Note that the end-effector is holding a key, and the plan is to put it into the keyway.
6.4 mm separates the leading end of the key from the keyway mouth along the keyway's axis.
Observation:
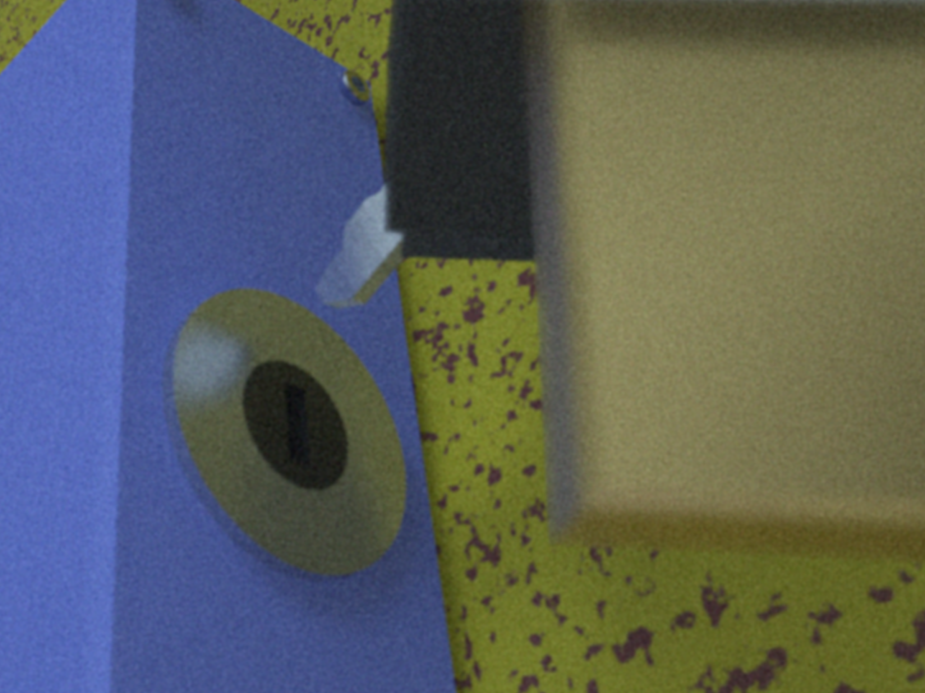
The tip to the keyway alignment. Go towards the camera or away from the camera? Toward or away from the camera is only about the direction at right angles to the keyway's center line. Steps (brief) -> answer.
Tip at (326, 298), keyway at (296, 423)
Gap along the axis ≈ 6.4 mm
Pushed straight in, it lands at (284, 327)
Its miss has a component of 42.3 px away from the camera
Scale that way ≈ 6.2 px/mm
Offset = 42.3 / 6.2 = 6.8 mm
=> Towards
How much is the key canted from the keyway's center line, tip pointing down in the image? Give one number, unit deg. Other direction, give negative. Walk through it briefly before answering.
Tip at (326, 298)
10 mm back along its center line: (387, 224)
If it were straight, that would be at (396, 249)
The difference has a component of 27.0 px up in the image
At about 10.38 px/mm, that's 27.0 / 10.38 = 2.6 mm
Its tail end leans asin(2.6 / 10) = 15° that way, so its tip points down in the image
=> 15
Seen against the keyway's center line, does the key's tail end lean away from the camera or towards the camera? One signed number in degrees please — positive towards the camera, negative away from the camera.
-12
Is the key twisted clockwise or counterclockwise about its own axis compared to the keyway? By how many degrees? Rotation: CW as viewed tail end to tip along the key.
Counterclockwise, 3 deg
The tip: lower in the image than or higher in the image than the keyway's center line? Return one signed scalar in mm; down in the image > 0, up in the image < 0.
-8.7
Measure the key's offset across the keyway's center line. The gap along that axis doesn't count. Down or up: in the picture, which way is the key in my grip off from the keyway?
up
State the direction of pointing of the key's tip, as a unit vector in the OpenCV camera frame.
[-0.58, 0.74, 0.34]
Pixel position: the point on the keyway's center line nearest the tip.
(341, 396)
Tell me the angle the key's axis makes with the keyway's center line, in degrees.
19 deg
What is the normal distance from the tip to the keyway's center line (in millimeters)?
11.1 mm
